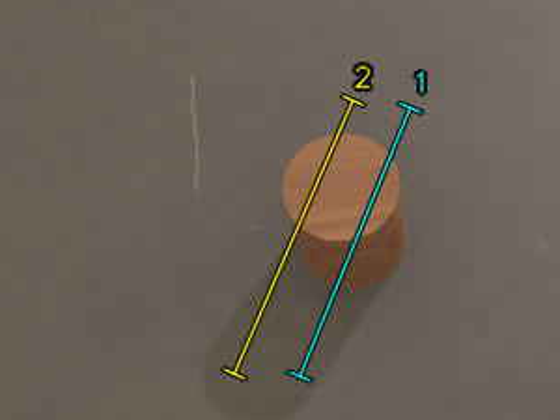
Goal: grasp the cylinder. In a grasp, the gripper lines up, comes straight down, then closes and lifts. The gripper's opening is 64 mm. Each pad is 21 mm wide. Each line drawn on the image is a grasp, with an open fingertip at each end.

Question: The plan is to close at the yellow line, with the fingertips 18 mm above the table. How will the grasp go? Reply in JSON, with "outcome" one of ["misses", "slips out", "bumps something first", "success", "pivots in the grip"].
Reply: {"outcome": "success"}
